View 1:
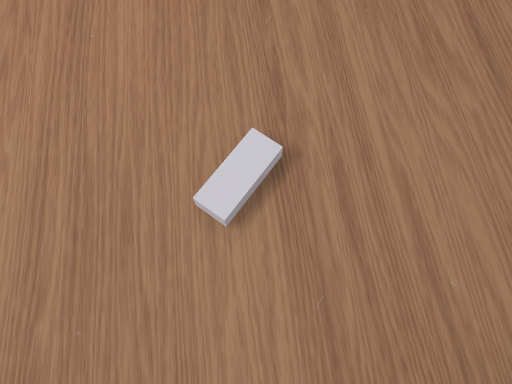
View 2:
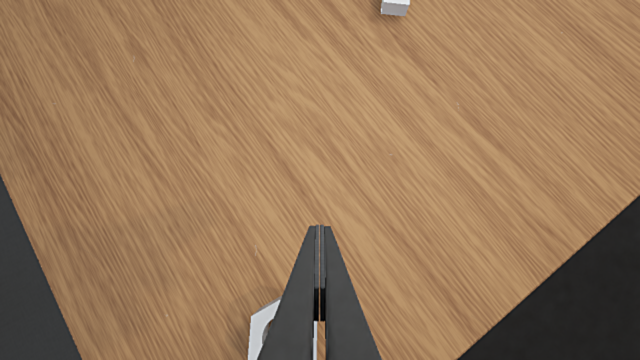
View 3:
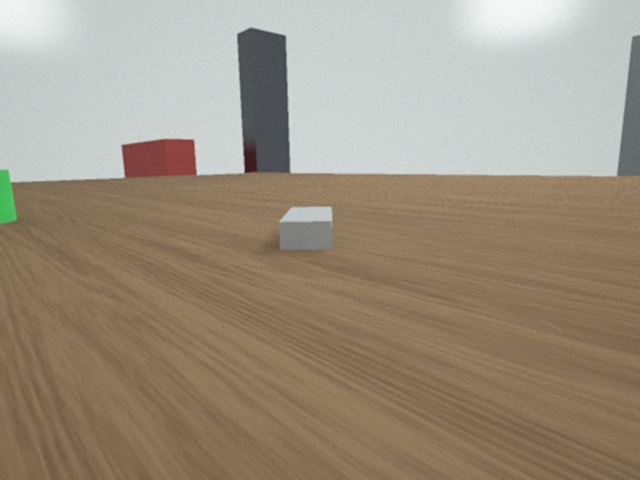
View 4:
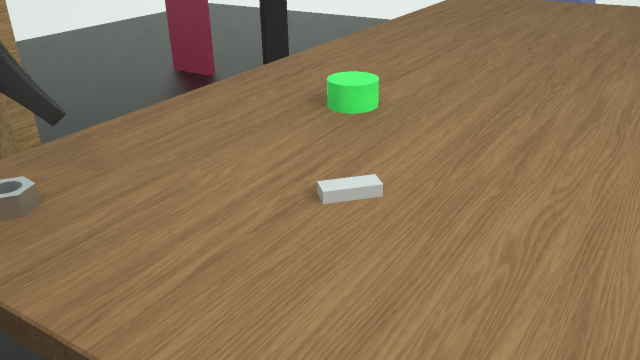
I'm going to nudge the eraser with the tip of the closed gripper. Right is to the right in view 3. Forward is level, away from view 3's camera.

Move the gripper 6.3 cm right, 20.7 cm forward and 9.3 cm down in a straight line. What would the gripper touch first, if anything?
The table
